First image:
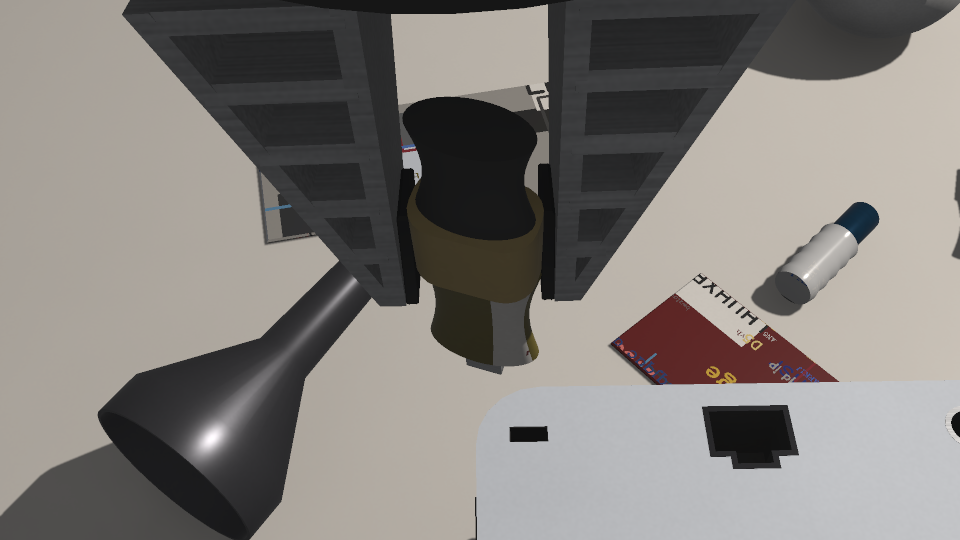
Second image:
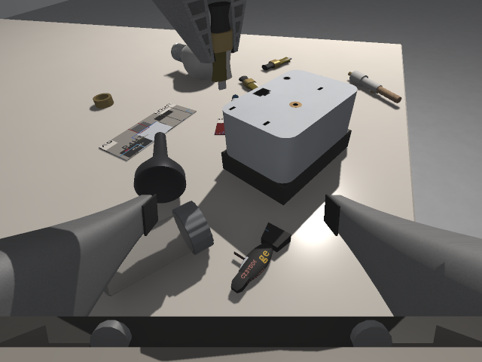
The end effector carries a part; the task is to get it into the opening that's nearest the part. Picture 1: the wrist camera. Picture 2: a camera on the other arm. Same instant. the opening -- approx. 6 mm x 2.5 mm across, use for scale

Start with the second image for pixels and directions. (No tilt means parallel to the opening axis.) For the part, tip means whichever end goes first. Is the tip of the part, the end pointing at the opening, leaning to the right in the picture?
No

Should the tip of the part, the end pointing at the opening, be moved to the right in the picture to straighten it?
Yes

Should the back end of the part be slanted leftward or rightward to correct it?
It should be slanted leftward.

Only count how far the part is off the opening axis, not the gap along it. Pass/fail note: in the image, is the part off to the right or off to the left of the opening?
Off to the left

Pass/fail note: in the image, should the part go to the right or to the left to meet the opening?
To the right

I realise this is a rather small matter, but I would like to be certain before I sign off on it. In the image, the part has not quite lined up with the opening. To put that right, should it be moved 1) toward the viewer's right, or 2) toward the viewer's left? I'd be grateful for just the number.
1

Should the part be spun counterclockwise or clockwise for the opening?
Counterclockwise

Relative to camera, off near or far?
Near

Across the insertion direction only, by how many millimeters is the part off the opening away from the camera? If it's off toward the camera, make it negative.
-3.2 mm

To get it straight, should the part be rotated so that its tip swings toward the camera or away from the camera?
Toward the camera

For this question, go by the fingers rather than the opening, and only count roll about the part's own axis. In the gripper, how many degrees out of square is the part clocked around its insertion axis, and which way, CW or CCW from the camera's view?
19° CW
